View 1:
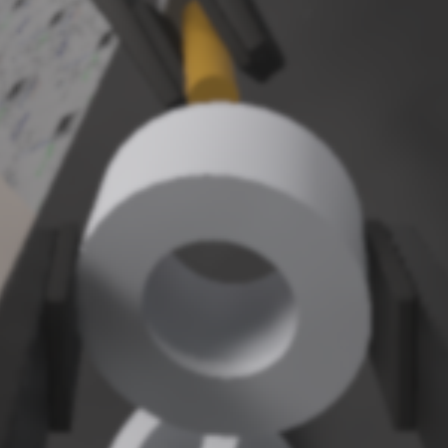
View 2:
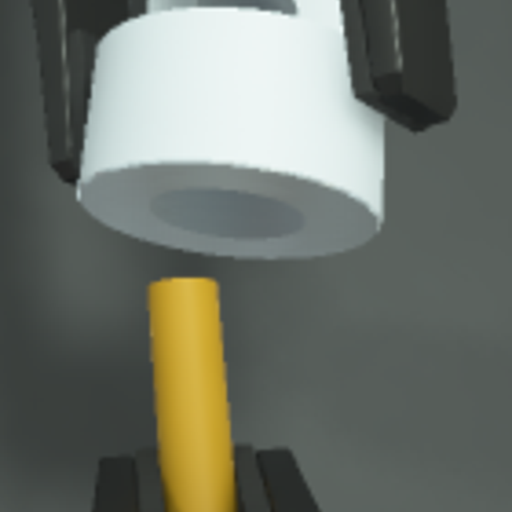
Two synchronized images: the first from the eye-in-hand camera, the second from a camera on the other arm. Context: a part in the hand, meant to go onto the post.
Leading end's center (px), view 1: (228, 223)
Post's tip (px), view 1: (213, 100)
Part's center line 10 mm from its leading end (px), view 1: (223, 269)
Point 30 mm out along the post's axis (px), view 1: (226, 189)
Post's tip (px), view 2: (182, 285)
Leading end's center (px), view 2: (226, 215)
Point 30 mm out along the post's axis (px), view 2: (160, 17)
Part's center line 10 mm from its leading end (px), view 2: (233, 132)
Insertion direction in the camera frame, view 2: [0.04, 0.91, -0.42]
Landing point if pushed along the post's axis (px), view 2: (235, 305)
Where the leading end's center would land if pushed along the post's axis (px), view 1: (224, 191)
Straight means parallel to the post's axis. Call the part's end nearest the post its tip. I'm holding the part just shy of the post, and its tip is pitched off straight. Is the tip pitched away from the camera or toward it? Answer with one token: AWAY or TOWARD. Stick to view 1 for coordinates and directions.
TOWARD
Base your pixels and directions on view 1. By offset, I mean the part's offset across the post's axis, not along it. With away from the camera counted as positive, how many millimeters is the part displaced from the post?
13.0 mm
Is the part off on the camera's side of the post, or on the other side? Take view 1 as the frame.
the other side
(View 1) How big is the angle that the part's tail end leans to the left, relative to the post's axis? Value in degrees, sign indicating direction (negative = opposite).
8
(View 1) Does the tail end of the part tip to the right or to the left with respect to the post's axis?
Left
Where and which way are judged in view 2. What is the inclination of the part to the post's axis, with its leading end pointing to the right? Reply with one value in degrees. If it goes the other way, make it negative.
-10
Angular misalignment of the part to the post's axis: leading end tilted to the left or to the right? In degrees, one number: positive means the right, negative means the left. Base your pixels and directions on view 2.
-10
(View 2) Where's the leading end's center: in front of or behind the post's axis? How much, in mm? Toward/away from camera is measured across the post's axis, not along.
Behind, 11.9 mm
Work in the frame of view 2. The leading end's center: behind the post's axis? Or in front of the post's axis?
Behind
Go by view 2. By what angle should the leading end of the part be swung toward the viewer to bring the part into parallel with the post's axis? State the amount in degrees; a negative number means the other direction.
-3
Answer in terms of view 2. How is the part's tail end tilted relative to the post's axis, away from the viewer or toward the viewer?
Away
